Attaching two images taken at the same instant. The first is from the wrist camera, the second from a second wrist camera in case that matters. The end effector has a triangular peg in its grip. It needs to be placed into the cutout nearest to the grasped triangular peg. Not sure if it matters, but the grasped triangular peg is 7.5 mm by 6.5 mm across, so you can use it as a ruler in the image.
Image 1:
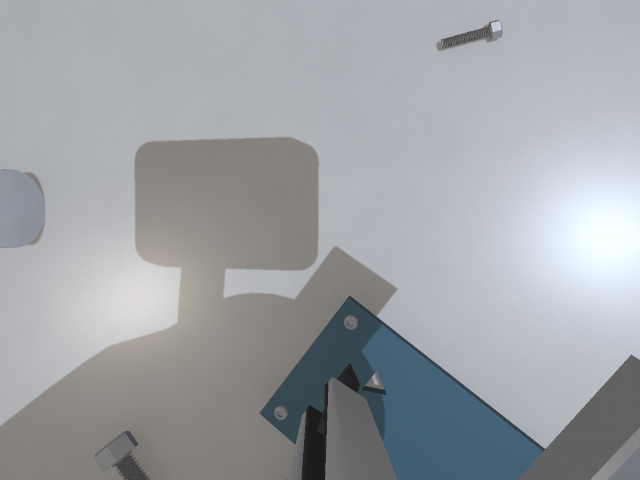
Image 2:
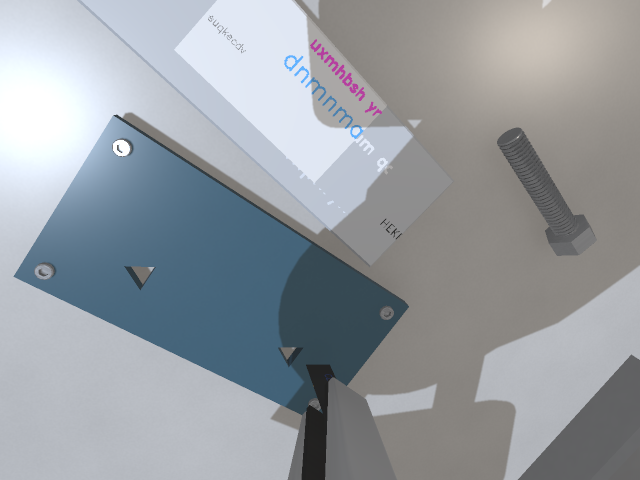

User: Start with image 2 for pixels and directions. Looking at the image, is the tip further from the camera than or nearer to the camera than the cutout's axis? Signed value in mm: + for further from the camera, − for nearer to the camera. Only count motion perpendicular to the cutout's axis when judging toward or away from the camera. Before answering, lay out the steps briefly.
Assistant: Image 2: tip at (317, 370), cutout at (290, 354)
Image 1: tip at (348, 375), cutout at (374, 385)
Let g be the gap along the axis, d the offset away from image 2's camera, and s the offset to the right in image 2
s ≈ 6.5 mm
In image 2 it looks 6.8 mm out along the axis: 0.55 g + 0.84 d - 0.03 s = 6.8
In image 1 it looks -0.3 mm out along the axis: 0.35 g - 0.83 d + 0.44 s = -0.3
Solving: g = 4.2 mm, d = 5.6 mm
=> 5.6

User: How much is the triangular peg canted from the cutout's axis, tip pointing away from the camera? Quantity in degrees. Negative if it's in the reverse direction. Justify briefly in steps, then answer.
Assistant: Tip at (317, 370)
10 mm back along its center line: (323, 387)
If it were straight, that would be at (323, 390)
The difference has a component of 2.9 px nearer to the camera
At about 2.89 px/mm, that's 2.9 / 2.89 = 1.0 mm
Its rear end leans asin(1.0 / 10) = 6° that way, so its tip points further from the camera
=> 6

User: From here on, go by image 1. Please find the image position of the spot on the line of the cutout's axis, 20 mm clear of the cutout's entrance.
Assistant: (367, 411)

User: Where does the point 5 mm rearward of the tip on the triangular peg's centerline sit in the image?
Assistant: (346, 382)

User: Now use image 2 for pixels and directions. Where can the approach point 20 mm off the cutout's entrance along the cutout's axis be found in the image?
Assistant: (300, 395)

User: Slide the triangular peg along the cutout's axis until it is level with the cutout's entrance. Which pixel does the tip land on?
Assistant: (314, 362)

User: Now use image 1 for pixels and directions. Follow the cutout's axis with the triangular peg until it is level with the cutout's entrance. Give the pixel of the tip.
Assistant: (350, 370)
